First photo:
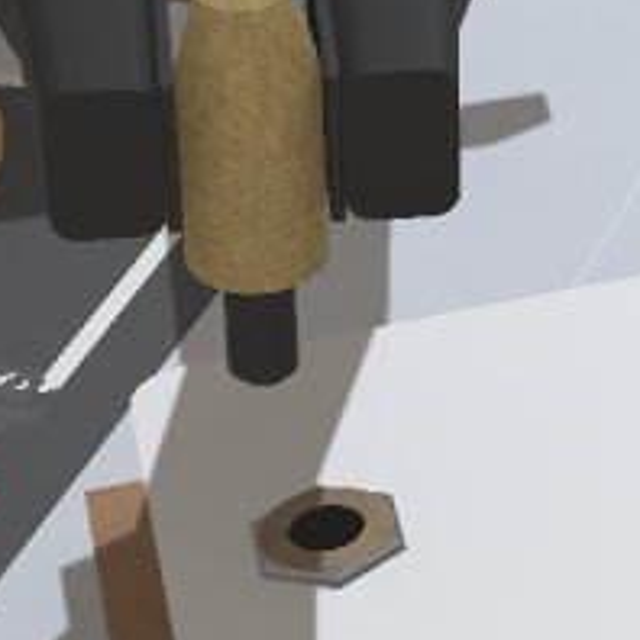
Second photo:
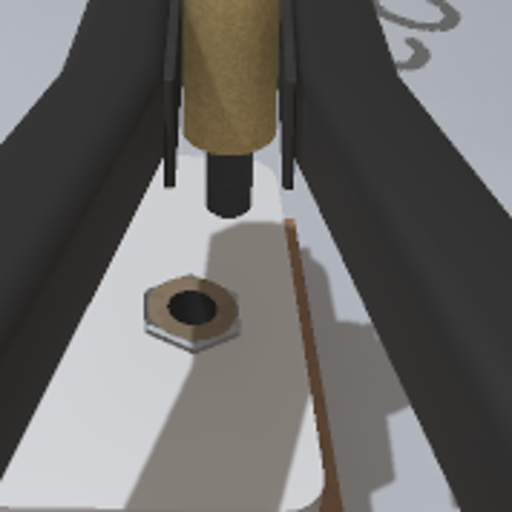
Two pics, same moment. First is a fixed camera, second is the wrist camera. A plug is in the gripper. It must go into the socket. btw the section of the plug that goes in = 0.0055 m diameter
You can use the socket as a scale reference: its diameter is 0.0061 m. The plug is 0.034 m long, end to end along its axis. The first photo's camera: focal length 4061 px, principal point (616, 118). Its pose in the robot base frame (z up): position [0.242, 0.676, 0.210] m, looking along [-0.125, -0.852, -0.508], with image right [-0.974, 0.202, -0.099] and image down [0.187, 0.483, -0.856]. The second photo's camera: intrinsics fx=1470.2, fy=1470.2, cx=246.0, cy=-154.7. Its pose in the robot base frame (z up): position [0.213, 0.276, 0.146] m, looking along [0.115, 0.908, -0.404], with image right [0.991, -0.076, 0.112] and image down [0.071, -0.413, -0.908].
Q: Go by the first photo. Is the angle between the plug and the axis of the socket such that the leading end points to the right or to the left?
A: Left
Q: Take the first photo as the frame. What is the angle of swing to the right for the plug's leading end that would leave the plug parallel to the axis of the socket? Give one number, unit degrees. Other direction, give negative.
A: 5
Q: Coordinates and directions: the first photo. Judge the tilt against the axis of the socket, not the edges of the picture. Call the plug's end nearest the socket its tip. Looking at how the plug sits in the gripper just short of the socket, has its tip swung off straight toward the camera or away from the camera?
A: Its tip has swung 2° away from the camera.
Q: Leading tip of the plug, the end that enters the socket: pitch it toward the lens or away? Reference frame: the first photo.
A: Toward the lens
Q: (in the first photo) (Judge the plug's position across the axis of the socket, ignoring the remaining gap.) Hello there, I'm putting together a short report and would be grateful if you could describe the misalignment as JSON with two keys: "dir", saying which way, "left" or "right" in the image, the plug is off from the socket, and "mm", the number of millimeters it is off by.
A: {"dir": "left", "mm": 3}
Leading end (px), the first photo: (263, 371)
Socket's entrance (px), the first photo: (326, 528)
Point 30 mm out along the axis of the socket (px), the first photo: (272, 207)
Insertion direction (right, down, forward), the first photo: [0.10, 0.86, 0.51]
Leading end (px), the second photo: (228, 209)
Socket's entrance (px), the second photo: (192, 307)
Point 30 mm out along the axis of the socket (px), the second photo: (218, 100)
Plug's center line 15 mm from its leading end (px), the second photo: (229, 98)
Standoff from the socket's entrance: 15 mm
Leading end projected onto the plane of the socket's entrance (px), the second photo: (215, 311)
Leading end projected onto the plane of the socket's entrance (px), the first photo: (291, 531)
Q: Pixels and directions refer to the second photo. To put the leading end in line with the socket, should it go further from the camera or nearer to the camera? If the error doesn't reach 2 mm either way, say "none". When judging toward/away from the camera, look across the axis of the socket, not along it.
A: none
